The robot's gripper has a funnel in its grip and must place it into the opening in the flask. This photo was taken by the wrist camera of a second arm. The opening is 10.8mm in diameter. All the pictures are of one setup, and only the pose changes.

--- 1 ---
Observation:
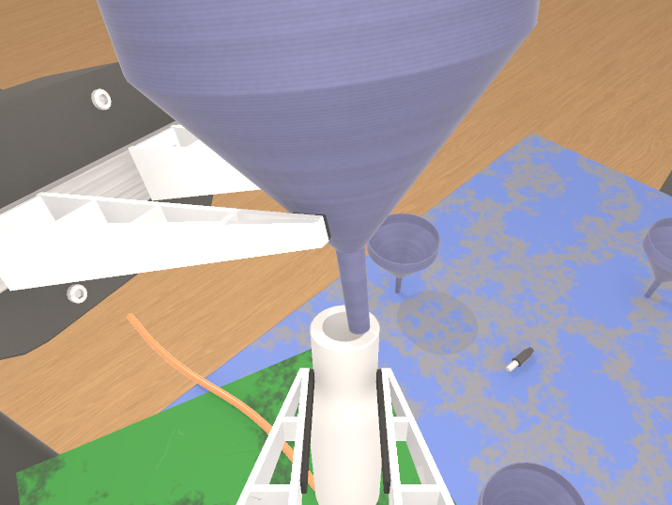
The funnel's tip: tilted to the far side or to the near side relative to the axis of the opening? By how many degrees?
near side, 2.3 degrees

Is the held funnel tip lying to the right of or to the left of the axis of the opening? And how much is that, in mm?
right, 3.5 mm
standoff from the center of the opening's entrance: 1.0 mm

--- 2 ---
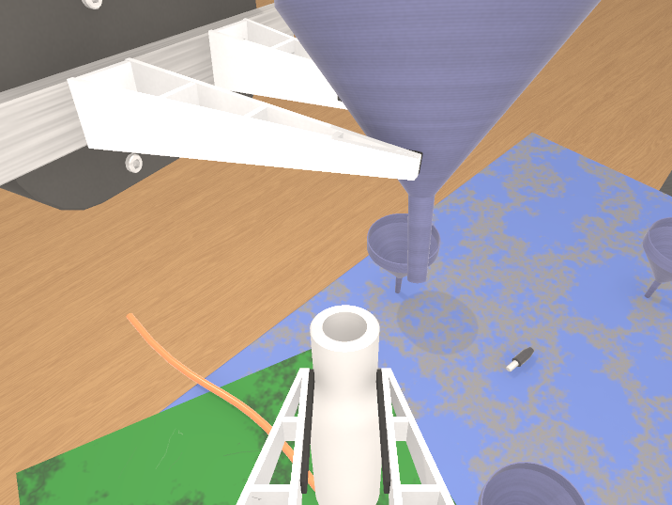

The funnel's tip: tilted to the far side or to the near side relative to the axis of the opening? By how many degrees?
near side, 11.7 degrees

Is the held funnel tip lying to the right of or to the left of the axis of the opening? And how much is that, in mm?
right, 17.5 mm
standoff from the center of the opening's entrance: 1.6 mm

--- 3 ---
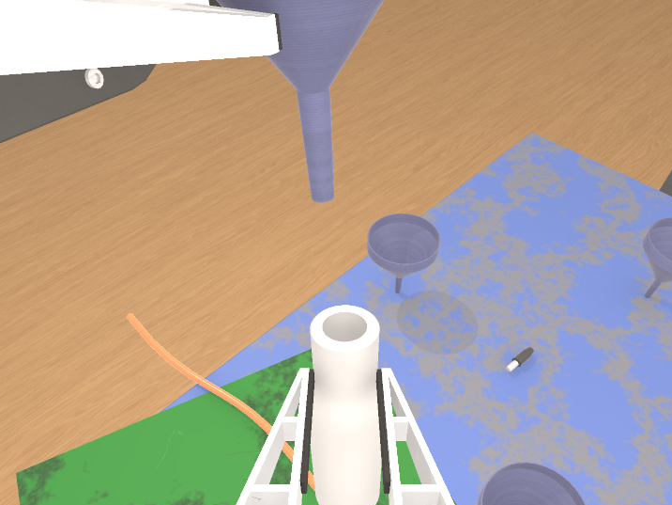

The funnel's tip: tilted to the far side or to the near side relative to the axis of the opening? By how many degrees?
far side, 2.1 degrees

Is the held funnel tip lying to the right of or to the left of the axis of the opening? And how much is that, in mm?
left, 4.0 mm
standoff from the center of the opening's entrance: 28.5 mm

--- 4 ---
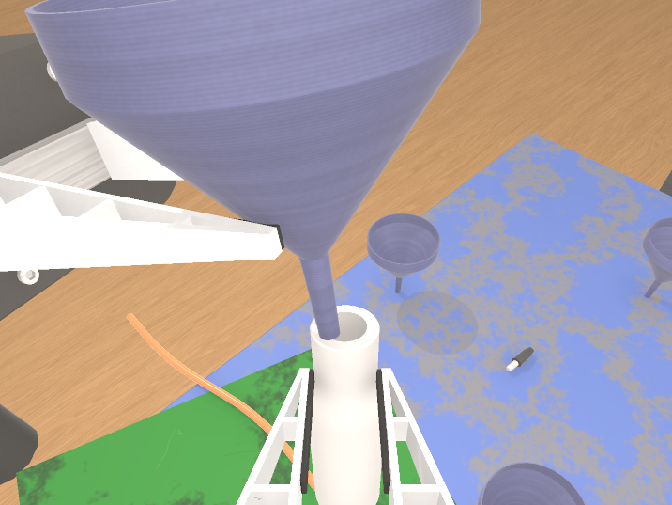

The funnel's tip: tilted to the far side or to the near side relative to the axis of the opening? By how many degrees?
near side, 1.9 degrees

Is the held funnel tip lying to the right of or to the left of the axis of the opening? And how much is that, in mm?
left, 3.7 mm
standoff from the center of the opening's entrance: 0.5 mm

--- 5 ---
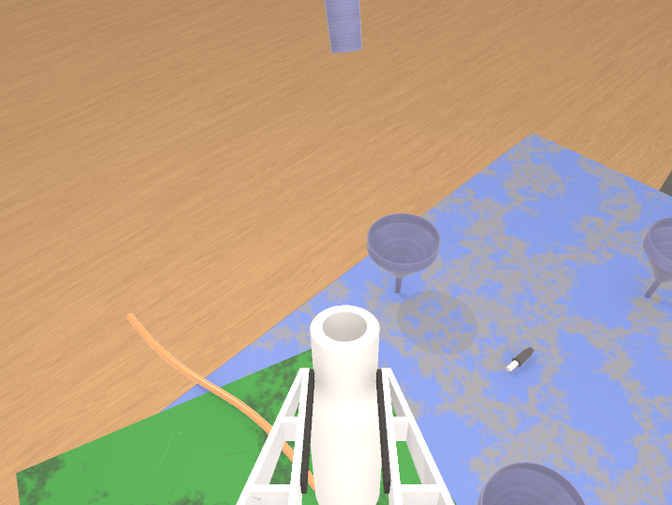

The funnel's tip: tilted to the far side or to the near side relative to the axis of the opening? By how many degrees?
near side, 7.8 degrees

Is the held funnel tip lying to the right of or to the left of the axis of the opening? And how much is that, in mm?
right, 1.0 mm
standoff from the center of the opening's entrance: 58.2 mm

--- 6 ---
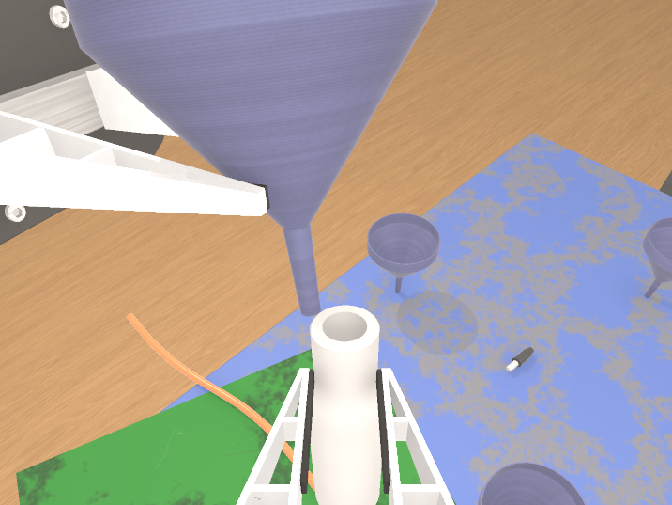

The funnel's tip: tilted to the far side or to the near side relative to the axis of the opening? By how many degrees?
near side, 10.7 degrees

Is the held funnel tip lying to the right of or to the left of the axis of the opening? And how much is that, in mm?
left, 8.1 mm
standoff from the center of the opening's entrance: 0.7 mm

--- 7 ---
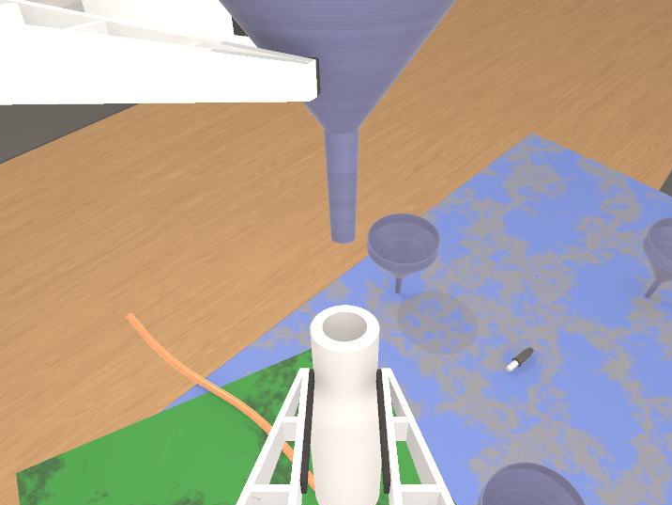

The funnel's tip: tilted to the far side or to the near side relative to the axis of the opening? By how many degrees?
0.0 degrees

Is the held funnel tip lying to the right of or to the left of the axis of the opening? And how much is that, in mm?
0.0 mm
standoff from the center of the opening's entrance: 24.6 mm

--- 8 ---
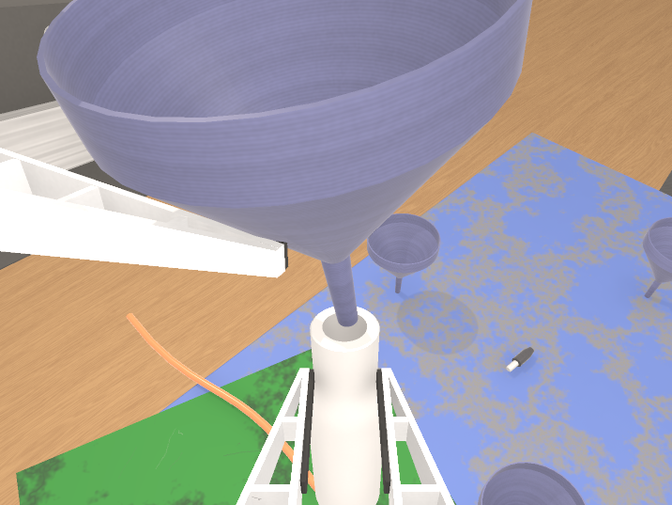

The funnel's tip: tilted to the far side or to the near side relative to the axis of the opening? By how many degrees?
far side, 11.0 degrees

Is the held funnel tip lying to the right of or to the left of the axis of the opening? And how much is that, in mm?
right, 0.8 mm
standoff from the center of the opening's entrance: 0.7 mm
